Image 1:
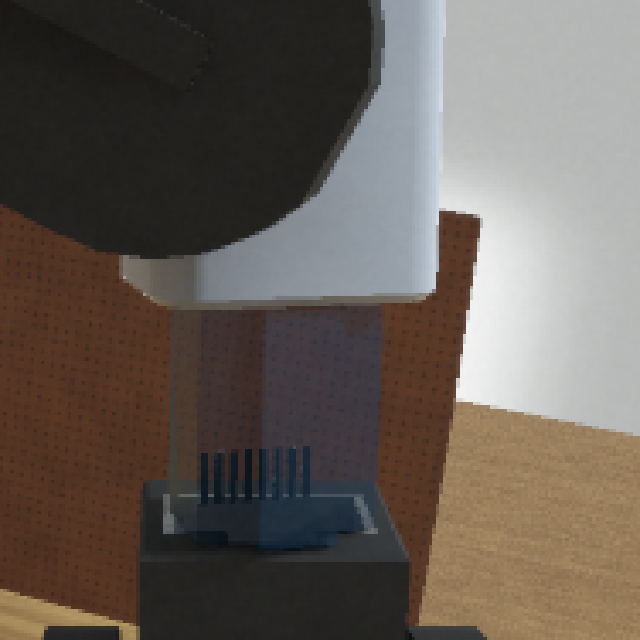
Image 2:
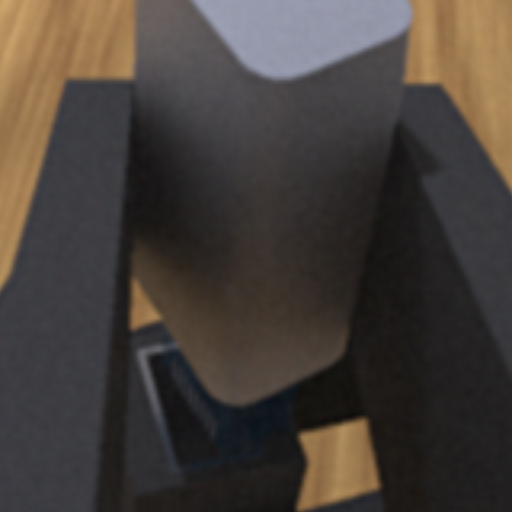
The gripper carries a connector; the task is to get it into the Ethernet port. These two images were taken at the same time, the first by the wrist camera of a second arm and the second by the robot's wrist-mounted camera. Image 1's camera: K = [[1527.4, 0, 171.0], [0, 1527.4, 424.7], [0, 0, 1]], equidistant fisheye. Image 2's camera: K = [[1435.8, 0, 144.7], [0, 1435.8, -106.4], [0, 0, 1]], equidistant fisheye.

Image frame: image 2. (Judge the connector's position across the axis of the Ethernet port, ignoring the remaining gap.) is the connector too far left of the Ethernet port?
no

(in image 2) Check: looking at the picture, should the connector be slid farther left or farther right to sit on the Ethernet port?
Farther left

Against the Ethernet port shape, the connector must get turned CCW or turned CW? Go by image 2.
CW

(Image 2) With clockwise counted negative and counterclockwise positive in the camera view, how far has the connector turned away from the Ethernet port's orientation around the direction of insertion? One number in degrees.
+15°

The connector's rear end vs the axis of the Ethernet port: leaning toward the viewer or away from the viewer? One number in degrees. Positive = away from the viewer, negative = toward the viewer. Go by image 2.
0

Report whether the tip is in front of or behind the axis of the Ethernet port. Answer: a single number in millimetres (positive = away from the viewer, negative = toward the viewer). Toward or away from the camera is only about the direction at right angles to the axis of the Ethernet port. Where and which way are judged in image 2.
1

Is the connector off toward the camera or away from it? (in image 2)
away
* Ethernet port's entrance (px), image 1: [267, 514]
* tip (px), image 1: [270, 523]
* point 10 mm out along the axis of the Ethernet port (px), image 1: [270, 363]
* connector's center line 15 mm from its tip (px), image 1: [275, 290]
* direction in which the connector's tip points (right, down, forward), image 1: [-0.01, 0.97, 0.25]
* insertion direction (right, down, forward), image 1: [-0.01, 0.97, 0.25]
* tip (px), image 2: [224, 395]
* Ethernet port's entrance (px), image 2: [198, 402]
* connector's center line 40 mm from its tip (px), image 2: [258, 107]
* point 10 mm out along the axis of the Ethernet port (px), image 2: [204, 344]
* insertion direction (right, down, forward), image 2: [-0.02, 0.76, 0.65]
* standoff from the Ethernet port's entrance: 0 mm
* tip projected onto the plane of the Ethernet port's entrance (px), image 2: [224, 396]
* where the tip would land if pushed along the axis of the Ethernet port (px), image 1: [270, 525]

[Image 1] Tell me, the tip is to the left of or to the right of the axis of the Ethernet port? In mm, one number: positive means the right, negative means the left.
0

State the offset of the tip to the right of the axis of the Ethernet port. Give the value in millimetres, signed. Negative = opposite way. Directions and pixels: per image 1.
0
